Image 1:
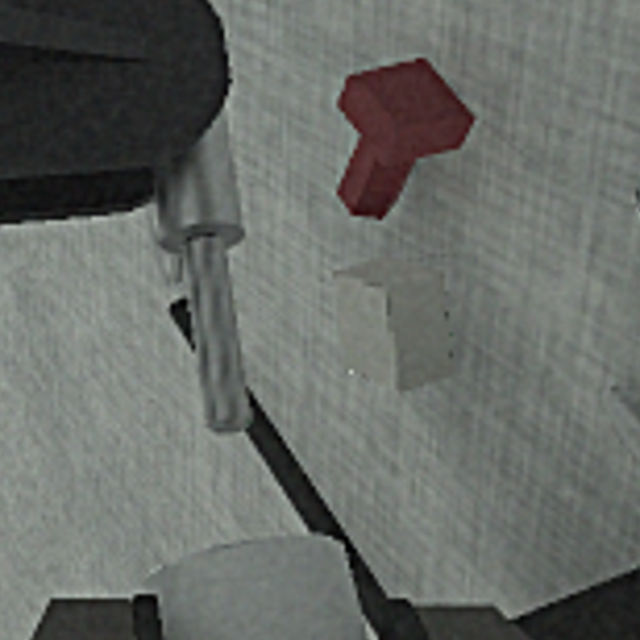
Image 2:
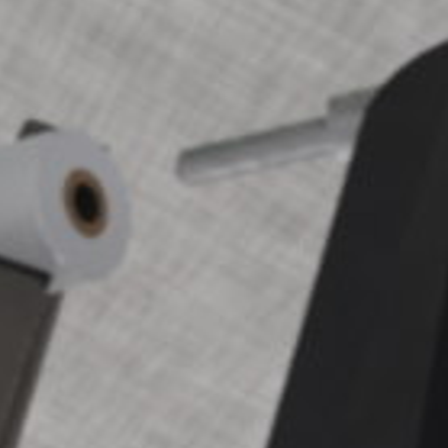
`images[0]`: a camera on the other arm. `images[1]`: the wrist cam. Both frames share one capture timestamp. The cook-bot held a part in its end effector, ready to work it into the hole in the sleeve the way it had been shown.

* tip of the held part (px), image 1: [229, 430]
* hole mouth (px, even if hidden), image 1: [241, 562]
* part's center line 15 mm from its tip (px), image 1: [206, 269]
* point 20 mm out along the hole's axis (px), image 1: [191, 339]
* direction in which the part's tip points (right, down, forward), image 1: [0.08, 0.92, -0.37]
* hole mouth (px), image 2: [85, 203]
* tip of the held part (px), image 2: [181, 169]
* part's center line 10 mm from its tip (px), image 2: [269, 148]
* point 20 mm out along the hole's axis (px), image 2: [251, 158]
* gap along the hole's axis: 11.3 mm
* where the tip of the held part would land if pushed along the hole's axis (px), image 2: [90, 193]
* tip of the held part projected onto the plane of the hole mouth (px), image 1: [259, 559]
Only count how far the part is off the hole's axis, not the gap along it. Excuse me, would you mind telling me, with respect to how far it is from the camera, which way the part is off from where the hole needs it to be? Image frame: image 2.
Too far from the camera
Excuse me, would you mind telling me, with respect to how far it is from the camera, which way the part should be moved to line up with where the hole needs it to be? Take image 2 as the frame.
Nearer the camera
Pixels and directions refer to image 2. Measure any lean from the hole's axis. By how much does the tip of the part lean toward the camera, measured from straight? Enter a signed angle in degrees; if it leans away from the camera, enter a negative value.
5°
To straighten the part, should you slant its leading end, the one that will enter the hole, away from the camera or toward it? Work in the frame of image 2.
away
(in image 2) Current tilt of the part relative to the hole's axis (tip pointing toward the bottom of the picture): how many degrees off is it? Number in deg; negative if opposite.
-2
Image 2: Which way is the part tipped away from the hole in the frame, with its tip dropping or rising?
rising
